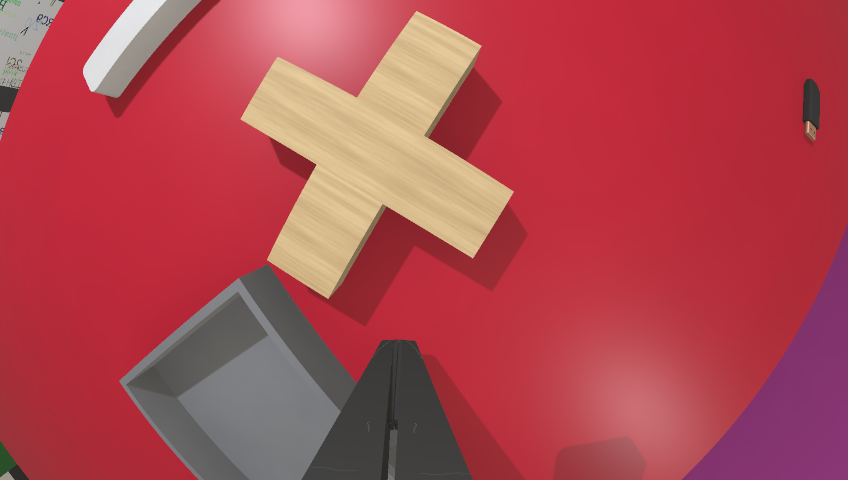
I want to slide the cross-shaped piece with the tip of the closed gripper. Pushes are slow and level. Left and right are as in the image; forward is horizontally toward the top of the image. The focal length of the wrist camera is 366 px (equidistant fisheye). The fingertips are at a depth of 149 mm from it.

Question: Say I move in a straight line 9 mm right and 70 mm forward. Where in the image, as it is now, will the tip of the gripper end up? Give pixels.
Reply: (420, 174)

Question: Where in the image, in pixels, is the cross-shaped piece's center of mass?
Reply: (373, 153)

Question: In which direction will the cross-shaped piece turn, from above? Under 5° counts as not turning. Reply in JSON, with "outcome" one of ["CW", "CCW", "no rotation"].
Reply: {"outcome": "CCW"}
